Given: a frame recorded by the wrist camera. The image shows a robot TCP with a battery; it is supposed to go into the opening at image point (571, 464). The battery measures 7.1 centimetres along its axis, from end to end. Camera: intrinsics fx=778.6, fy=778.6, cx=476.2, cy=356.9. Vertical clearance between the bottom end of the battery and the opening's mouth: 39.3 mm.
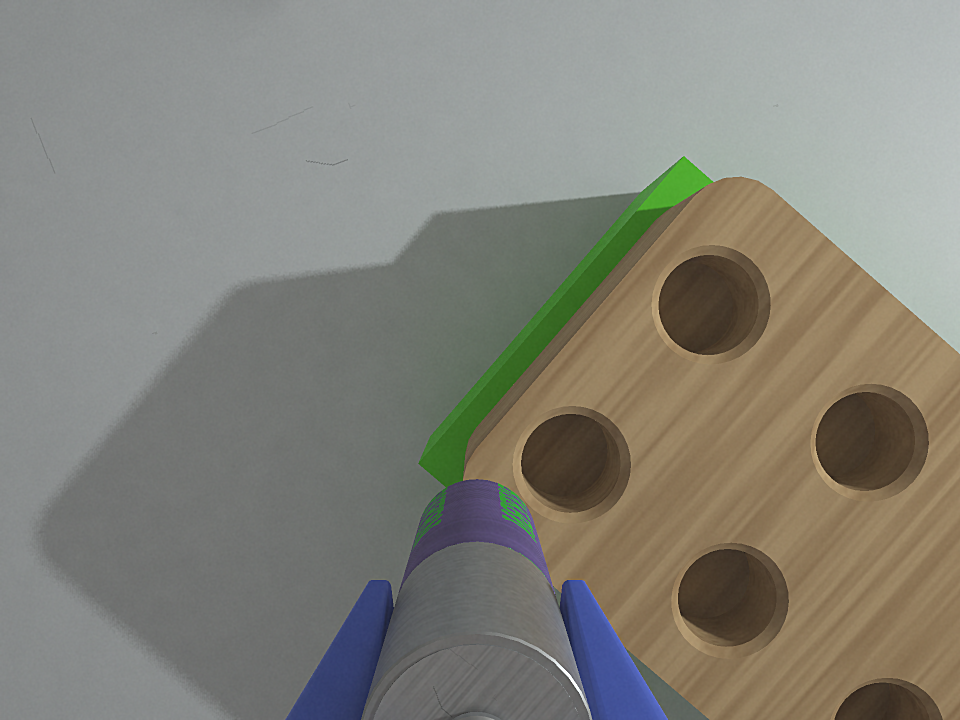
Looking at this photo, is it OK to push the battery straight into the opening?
Not yet. Move the battery 2.16 cm right and 0.61 cm up in the image. Then push it straight in.

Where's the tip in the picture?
x=476, y=537

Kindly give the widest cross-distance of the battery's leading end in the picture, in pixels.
118 px

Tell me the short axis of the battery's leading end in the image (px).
116 px

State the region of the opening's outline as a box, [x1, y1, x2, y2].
[521, 414, 621, 514]

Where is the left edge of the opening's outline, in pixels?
x=521, y=464

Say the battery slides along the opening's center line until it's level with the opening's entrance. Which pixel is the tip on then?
x=476, y=491

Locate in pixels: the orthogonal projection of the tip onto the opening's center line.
x=599, y=503

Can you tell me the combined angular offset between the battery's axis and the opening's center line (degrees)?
0°
